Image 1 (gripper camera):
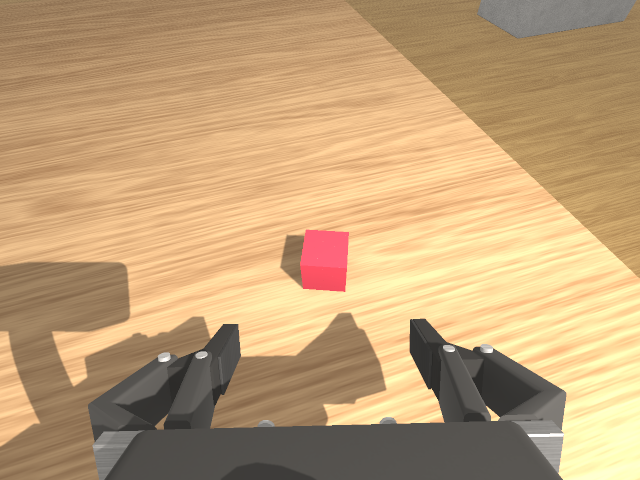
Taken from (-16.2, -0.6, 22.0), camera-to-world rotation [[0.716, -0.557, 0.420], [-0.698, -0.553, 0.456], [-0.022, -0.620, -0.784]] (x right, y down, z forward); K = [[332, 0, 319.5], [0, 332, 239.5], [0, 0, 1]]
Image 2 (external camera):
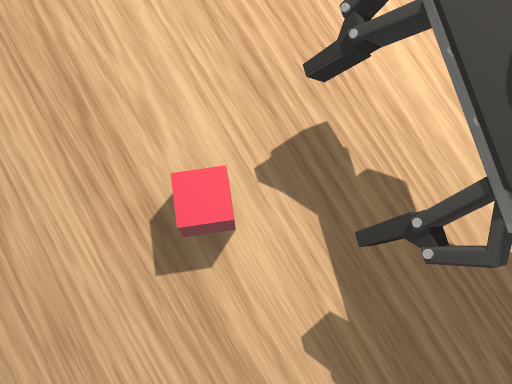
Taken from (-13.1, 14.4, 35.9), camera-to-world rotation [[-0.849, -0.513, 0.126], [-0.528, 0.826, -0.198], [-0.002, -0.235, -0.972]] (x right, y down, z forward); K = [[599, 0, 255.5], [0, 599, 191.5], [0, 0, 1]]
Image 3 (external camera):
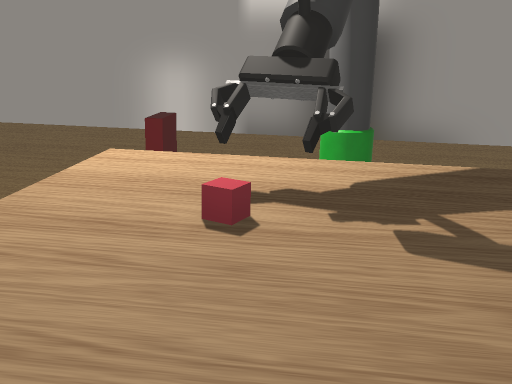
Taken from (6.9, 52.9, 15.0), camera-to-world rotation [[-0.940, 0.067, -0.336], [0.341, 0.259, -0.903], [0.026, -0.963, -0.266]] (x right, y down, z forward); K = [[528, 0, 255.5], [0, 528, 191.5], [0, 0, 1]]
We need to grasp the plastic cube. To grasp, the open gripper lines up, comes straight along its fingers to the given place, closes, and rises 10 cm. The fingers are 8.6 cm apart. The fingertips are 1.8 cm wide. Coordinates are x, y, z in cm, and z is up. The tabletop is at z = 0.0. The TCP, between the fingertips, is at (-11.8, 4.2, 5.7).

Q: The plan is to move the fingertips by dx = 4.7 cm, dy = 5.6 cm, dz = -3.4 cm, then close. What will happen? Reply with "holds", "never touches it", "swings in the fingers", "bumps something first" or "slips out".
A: holds

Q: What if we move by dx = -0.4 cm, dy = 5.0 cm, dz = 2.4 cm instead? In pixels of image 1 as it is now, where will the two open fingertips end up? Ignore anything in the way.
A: (165, 258) and (333, 254)

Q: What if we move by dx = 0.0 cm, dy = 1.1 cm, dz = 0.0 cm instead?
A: (227, 325) and (392, 321)

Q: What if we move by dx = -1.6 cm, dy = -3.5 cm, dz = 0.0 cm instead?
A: (256, 419) and (452, 413)

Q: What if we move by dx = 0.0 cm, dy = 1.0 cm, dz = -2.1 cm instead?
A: (237, 341) and (388, 337)

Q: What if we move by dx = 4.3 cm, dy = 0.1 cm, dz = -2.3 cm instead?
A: (303, 304) and (443, 301)

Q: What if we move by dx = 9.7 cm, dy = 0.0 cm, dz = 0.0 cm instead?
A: (366, 234) and (502, 230)

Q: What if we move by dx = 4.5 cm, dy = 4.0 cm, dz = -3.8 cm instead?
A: (270, 277) and (391, 274)
